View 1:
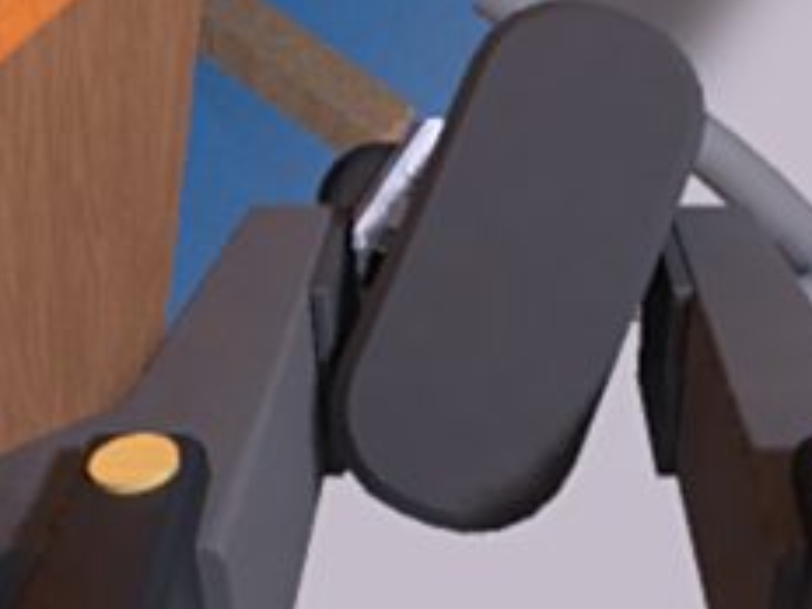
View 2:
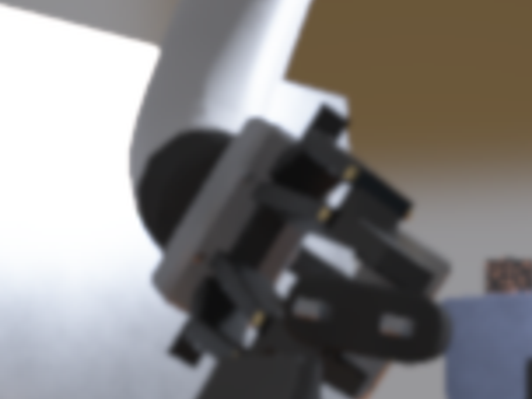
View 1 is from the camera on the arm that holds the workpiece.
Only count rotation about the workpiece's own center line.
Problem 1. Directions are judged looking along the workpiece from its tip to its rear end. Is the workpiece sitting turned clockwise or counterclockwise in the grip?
counterclockwise
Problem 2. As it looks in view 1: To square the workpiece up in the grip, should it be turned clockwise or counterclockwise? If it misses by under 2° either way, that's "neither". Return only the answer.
counterclockwise
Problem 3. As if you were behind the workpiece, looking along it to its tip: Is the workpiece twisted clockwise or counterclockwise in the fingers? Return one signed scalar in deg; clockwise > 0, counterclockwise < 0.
+22
